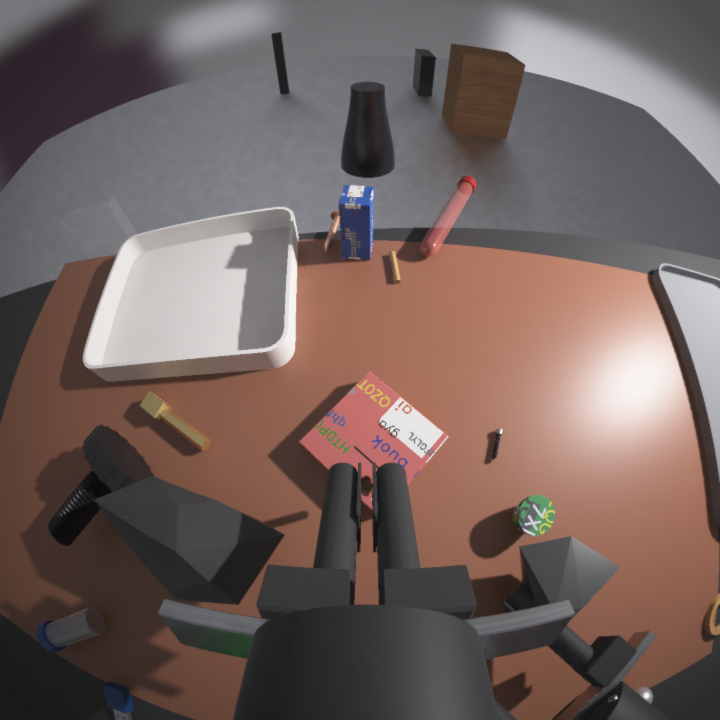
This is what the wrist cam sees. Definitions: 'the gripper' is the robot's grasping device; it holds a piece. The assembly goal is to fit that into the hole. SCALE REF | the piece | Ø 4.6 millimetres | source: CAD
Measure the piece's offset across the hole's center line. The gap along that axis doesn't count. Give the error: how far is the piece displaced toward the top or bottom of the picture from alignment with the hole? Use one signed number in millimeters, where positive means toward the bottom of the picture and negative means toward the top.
+6.4 mm
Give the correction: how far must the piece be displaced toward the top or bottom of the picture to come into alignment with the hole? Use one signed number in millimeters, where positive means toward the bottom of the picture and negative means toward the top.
-6.4 mm
